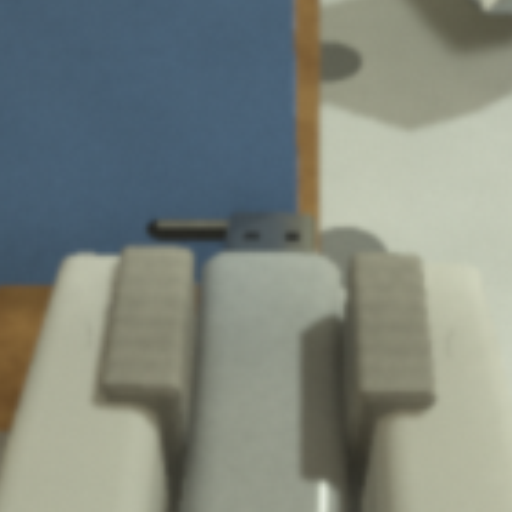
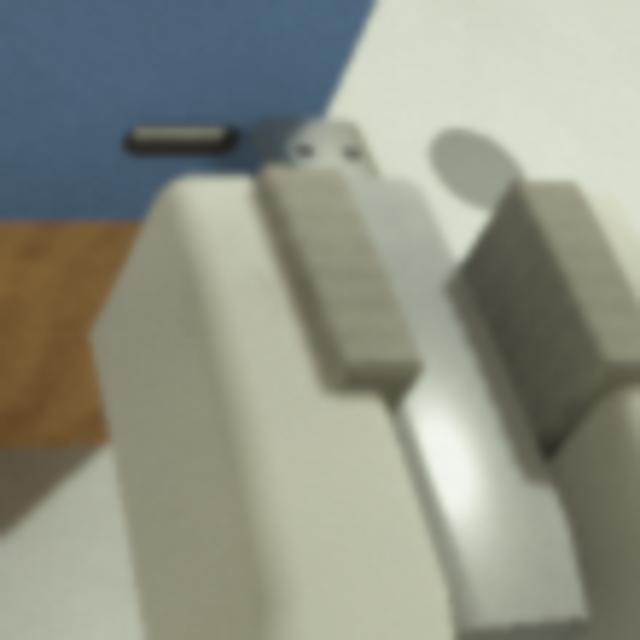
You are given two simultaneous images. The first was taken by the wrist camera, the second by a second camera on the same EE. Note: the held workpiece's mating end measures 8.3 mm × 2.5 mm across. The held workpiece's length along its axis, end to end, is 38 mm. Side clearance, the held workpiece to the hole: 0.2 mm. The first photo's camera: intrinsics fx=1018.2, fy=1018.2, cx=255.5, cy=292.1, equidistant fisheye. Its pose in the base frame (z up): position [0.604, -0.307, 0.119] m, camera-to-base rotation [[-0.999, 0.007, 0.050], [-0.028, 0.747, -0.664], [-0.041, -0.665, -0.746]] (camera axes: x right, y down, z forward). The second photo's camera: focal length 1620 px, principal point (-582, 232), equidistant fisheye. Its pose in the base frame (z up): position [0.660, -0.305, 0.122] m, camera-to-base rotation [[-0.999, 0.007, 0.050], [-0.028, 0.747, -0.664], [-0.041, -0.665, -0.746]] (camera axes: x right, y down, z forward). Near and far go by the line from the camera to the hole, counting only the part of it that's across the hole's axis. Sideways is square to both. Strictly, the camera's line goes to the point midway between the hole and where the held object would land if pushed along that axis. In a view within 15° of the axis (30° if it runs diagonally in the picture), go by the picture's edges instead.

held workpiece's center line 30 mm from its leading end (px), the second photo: (462, 521)

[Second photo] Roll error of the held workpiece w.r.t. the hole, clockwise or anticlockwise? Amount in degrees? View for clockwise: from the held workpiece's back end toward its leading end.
clockwise, 3°
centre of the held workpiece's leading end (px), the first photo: (272, 220)

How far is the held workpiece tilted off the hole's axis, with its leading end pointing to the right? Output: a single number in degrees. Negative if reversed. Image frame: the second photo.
0
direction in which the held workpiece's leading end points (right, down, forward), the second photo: [0.03, -0.75, 0.66]
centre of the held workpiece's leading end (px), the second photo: (304, 129)
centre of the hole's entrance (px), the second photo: (183, 140)
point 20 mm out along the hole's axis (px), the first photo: (174, 399)
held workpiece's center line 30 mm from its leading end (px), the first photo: (264, 503)
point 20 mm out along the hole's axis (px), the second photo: (273, 387)

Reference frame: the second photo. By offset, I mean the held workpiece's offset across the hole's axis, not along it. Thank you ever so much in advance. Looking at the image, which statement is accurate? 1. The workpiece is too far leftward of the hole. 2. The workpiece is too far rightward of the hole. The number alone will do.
2

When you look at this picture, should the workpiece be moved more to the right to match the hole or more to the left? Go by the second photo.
left
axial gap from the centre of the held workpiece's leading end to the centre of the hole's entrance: 1 mm
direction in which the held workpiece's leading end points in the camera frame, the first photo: [0.03, -0.75, 0.66]
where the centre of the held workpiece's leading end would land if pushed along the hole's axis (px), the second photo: (297, 114)
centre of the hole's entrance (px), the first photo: (191, 230)
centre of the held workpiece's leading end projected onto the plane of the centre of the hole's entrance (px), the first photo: (272, 210)
